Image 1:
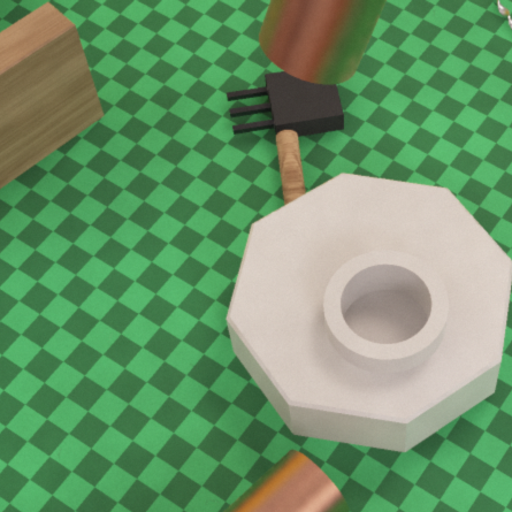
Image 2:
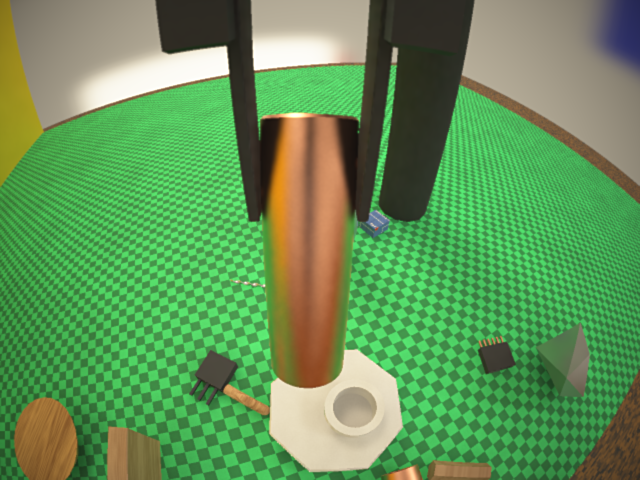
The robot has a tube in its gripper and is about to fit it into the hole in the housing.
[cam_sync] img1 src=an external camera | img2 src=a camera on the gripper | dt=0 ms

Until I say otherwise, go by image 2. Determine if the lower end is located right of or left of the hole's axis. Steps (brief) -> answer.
Lower end at [307, 362], hole at [355, 406]
Gap along the axis ≈ 92.2 mm
Pushed straight in, it lands at [308, 414]
Its miss has a component of 46.8 px left
Scale that way ≈ 1.57 px/mm
Offset = 46.8 / 1.57 = 29.8 mm
Final answer: left
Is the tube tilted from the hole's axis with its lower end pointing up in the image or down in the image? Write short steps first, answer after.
Lower end at [307, 362]
50 mm back along its center line: [308, 232]
If it were straight, that would be at [306, 279]
The difference has a component of 58.5 px up in the image
At about 2.84 px/mm, that's 58.5 / 2.84 = 20.6 mm
Its tail end leans asin(20.6 / 50) = 24° that way, so its lower end points down in the image
Final answer: down
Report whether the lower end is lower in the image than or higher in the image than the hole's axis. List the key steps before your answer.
Lower end at [307, 362], hole at [355, 406]
Gap along the axis ≈ 92.2 mm
Pushed straight in, it lands at [308, 414]
Its miss has a component of 7.0 px down in the image
Scale that way ≈ 1.45 px/mm
Offset = 7.0 / 1.45 = 4.8 mm
Final answer: lower
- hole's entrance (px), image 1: [386, 303]
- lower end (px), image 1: [308, 50]
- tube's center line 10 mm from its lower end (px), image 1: [320, 18]
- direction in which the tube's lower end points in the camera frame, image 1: [-0.36, 0.66, 0.66]
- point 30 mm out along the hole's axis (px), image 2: [362, 394]
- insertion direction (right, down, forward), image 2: [-0.02, 0.72, 0.70]
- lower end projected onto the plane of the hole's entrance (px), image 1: [322, 243]
